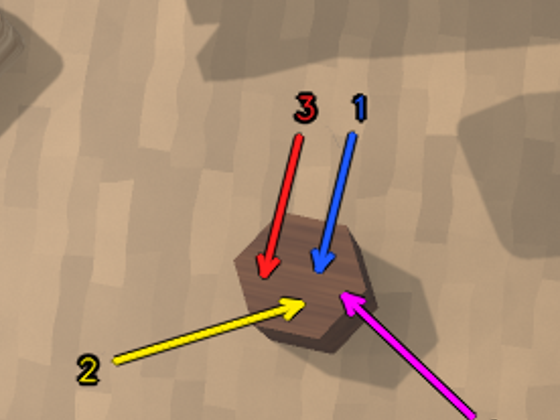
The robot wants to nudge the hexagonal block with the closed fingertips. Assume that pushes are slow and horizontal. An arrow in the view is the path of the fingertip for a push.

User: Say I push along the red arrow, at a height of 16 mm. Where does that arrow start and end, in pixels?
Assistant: From (299, 137) to (264, 274)

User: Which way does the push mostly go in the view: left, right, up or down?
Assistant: down

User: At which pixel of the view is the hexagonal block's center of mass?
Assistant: (308, 284)

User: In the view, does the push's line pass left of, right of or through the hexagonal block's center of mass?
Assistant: Left of it

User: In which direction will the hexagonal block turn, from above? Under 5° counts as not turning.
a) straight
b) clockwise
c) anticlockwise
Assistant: c
